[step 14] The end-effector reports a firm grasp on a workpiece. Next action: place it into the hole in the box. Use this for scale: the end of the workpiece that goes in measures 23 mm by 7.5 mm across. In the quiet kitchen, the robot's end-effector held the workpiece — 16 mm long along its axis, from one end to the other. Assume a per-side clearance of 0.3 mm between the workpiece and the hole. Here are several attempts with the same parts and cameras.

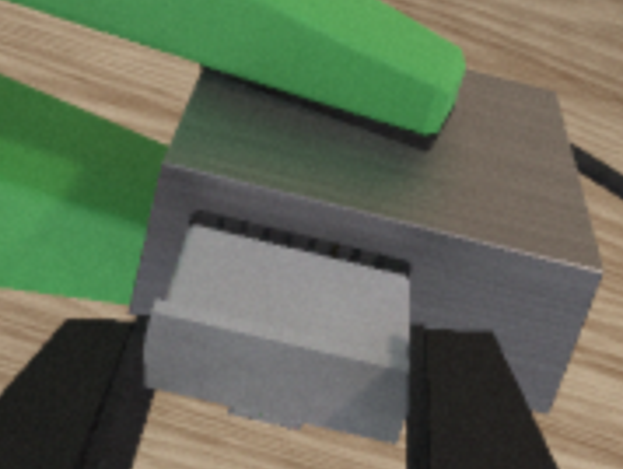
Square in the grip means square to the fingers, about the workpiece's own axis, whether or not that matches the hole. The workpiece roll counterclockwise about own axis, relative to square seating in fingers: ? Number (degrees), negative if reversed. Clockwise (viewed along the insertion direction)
-14
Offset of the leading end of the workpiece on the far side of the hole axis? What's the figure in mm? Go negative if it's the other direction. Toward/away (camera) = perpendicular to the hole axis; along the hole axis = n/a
0.0
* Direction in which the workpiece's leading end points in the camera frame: [0.02, -0.35, 0.94]

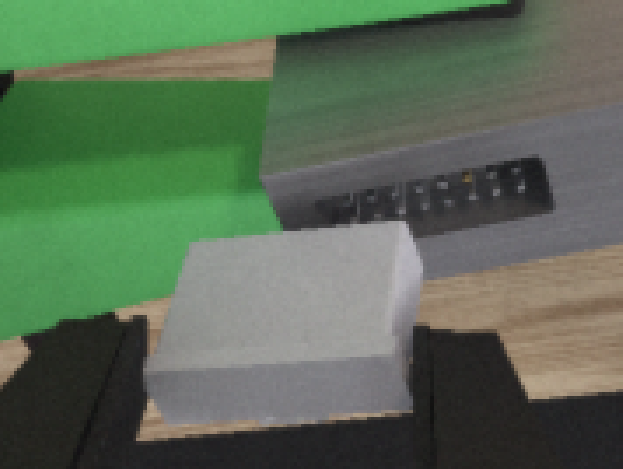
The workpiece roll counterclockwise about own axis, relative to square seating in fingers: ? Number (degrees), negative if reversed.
17
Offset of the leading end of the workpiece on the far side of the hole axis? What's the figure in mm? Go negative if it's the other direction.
4.3
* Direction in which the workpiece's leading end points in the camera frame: [0.12, -0.61, 0.78]

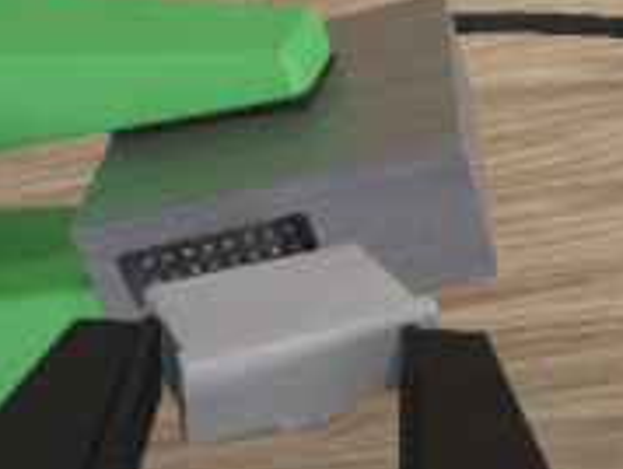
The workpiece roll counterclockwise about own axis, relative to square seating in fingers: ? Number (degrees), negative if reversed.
2
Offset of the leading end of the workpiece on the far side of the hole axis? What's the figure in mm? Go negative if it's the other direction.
-8.5
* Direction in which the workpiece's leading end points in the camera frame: [-0.43, -0.23, 0.87]

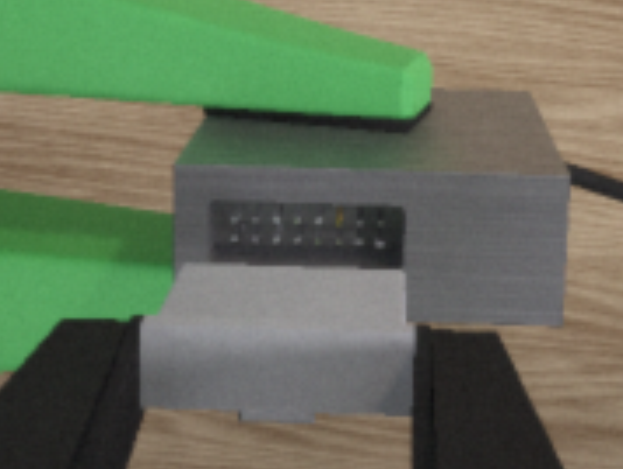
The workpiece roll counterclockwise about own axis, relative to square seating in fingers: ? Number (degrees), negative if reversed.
0
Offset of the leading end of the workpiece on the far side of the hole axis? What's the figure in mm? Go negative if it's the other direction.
0.1
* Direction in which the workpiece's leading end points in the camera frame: [0.01, -0.16, 0.99]

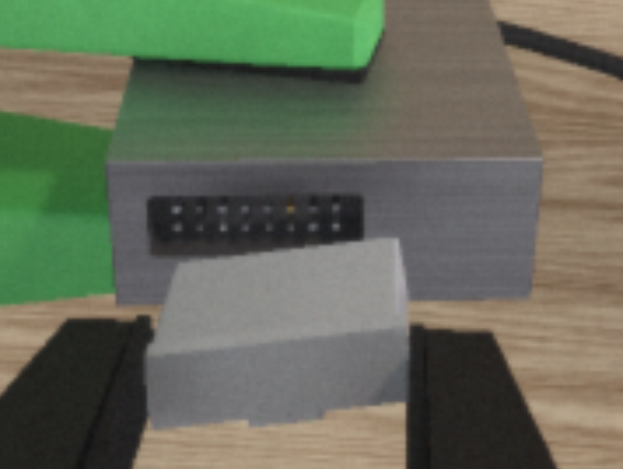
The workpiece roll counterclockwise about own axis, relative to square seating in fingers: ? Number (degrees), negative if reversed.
10
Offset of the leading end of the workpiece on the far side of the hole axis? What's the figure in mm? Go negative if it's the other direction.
0.0
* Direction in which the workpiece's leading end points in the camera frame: [0.02, -0.35, 0.94]

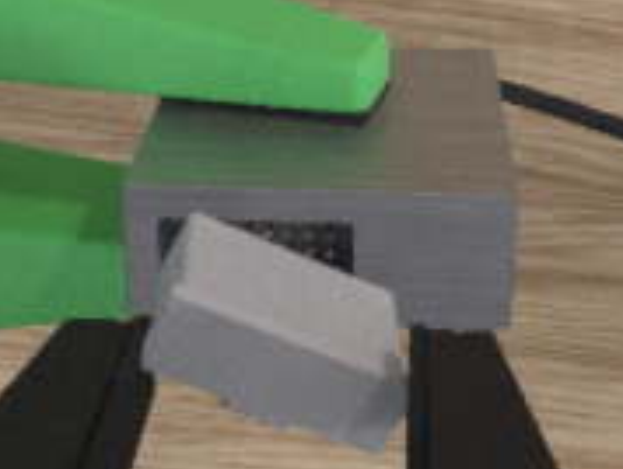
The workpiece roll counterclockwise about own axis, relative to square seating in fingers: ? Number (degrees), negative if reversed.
-27
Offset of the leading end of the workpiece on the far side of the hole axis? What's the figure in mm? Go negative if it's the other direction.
-9.2
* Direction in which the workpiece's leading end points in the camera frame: [-0.08, -0.34, 0.93]

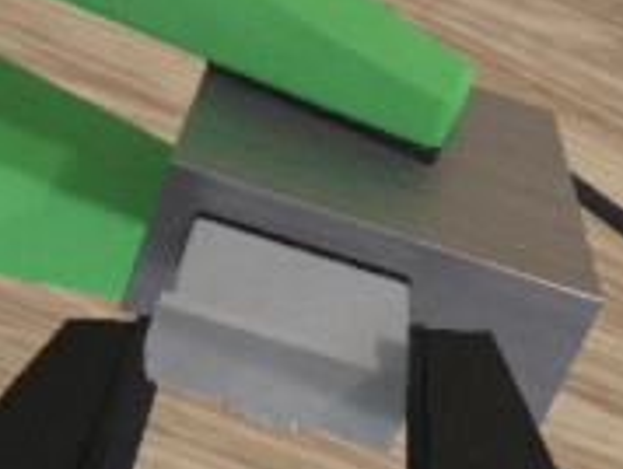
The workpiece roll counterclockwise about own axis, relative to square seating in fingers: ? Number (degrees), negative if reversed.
-18
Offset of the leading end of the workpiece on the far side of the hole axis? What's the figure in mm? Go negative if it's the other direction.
0.1
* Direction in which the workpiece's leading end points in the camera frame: [0.02, -0.35, 0.94]

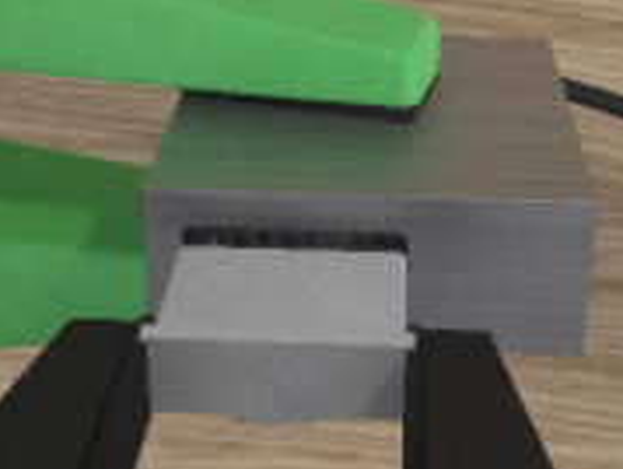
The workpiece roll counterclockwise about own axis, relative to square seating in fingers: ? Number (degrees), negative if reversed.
0
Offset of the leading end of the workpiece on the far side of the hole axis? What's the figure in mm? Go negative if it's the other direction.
0.0
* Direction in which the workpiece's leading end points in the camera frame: [0.02, -0.35, 0.94]
